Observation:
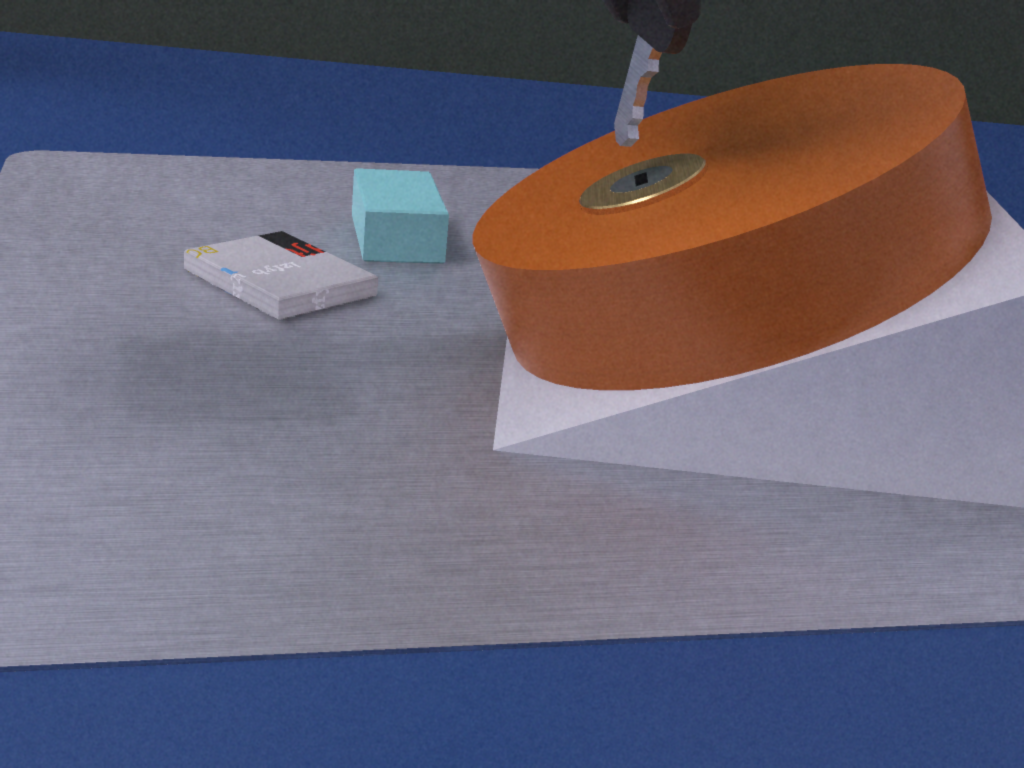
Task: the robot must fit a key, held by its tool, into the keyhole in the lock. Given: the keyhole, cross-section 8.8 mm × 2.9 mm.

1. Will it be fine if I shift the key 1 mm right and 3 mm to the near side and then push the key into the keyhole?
No. Swing the key's rear end 31.3° left and 8.3° to the far side, pivoting on its tip. Turn it 21.7° clockwise, as seen from its rear end. Then make that move, and push it straight in.
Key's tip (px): (623, 144)
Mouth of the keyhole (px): (641, 179)
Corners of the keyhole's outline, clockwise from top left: (634, 176), (646, 172), (648, 182), (635, 186)
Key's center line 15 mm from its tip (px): (640, 80)
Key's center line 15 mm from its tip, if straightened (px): (603, 80)
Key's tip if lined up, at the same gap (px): (630, 145)
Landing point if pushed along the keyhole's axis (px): (634, 178)
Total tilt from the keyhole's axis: 32.3°
